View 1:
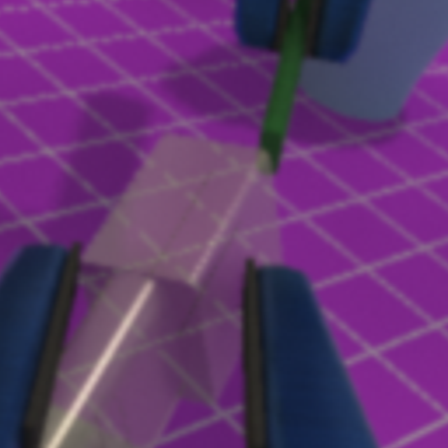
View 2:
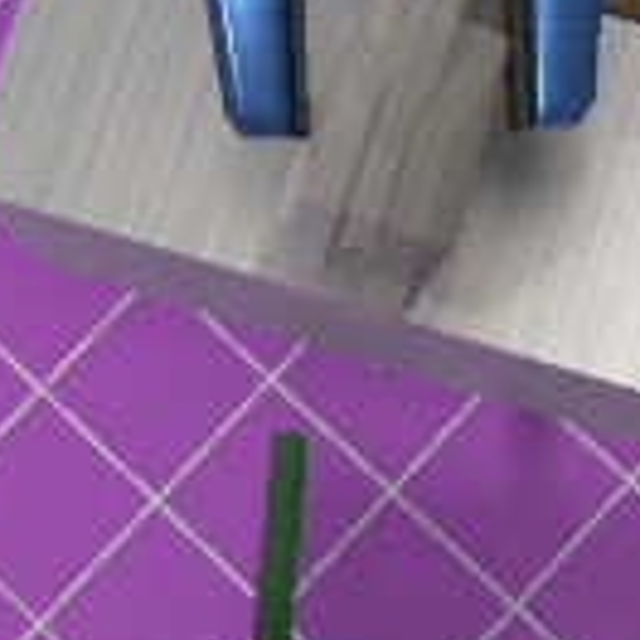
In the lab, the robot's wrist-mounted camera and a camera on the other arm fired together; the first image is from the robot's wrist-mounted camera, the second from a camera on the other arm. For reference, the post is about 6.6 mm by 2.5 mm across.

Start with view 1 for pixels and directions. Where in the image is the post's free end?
(269, 153)
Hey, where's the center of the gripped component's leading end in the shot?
(224, 200)
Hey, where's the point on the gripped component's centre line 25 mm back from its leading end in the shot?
(114, 392)
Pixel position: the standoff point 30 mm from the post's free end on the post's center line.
(215, 379)
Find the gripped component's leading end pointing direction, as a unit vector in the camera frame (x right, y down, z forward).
[0.36, -0.55, 0.76]
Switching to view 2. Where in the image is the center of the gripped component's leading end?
(347, 269)
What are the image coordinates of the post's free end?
(289, 449)
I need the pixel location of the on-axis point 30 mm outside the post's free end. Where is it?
(325, 88)
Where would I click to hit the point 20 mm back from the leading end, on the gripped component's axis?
(418, 44)
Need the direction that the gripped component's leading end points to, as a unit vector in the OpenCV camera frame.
[-0.25, 0.85, -0.46]
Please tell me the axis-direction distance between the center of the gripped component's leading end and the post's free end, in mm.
12 mm
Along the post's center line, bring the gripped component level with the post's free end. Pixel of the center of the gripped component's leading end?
(333, 428)
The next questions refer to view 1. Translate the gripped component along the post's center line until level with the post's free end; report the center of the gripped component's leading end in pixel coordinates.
(246, 118)
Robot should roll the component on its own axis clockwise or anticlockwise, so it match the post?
clockwise
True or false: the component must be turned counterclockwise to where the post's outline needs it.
False
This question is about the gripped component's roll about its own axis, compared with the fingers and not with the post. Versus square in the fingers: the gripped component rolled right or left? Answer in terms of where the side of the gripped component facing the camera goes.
left
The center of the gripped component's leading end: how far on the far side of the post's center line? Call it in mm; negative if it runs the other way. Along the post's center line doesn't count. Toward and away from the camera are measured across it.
-4
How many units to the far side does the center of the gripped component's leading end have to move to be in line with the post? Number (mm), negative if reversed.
+4
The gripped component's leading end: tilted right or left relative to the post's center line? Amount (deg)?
right, 11 deg
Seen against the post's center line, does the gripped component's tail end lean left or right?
left
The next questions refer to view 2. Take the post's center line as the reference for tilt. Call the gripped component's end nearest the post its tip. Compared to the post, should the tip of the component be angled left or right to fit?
Right.
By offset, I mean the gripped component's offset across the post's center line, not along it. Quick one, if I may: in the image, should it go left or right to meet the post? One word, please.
left
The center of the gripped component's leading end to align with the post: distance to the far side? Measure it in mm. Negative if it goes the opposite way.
+4
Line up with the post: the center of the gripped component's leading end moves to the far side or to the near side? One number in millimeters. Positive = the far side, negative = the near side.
+4
